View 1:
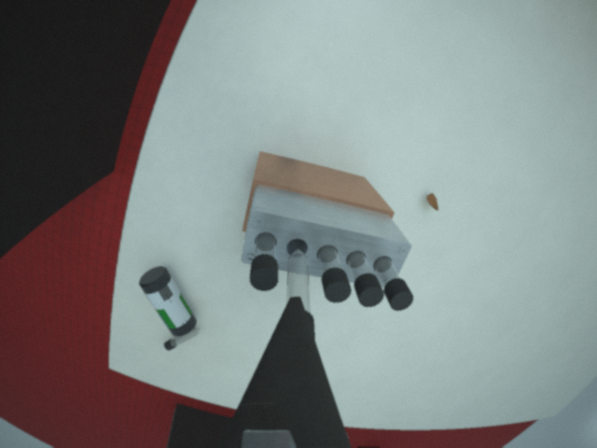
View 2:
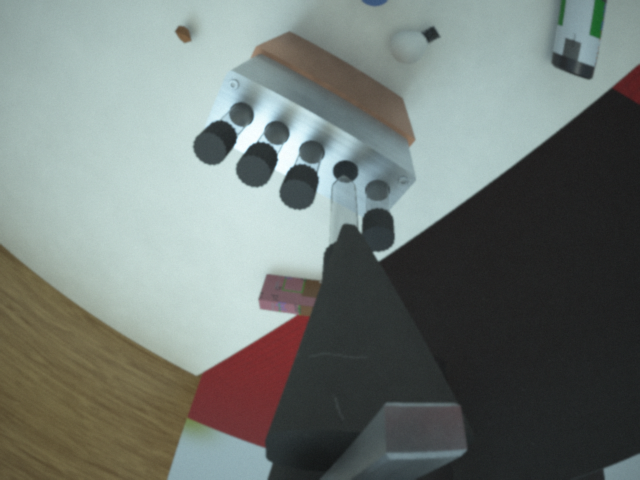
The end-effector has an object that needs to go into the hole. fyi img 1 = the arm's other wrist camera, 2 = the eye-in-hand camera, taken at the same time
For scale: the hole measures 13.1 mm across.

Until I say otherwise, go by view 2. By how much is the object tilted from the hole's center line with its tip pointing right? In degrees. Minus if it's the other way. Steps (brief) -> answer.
Tip at x=343, y=178
30 mm back along its center line: x=343, y=213
If it were straight, that would be at x=338, y=214
The difference has a component of 5.4 px right
At about 2.43 px/mm, that's 5.4 / 2.43 = 2.2 mm
Its tail end leans asin(2.2 / 30) = 4° that way, so its tip points left
Answer: -4
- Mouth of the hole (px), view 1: x=297, y=248
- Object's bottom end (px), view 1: x=298, y=251
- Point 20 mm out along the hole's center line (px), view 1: x=299, y=266
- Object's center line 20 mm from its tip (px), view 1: x=298, y=271
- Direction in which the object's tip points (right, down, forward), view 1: [0.00, -0.48, 0.88]
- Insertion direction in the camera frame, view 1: [-0.07, -0.44, 0.90]
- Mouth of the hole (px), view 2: x=345, y=171
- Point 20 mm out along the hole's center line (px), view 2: x=342, y=193
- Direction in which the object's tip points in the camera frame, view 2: [0.05, -0.64, 0.77]
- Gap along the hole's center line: 5.2 mm
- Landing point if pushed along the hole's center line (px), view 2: x=344, y=172
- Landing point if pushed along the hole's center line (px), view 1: x=297, y=246
